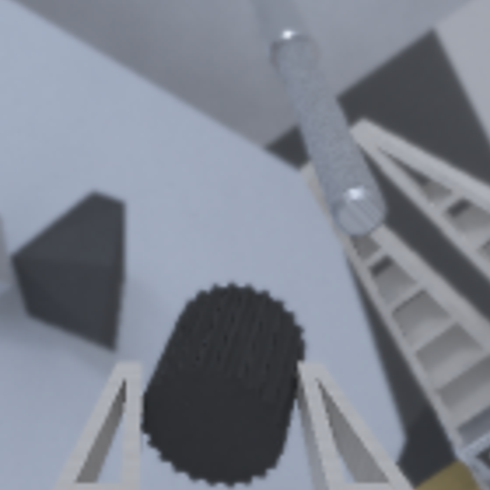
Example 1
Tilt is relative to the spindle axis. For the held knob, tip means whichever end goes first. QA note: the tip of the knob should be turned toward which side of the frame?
Left

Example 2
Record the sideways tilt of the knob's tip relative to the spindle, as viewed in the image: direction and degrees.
Right, 16°

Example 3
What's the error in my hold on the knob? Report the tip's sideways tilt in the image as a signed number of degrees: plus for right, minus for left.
16°

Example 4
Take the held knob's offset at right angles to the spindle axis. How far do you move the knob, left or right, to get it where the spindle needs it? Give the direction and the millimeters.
19.2 mm right
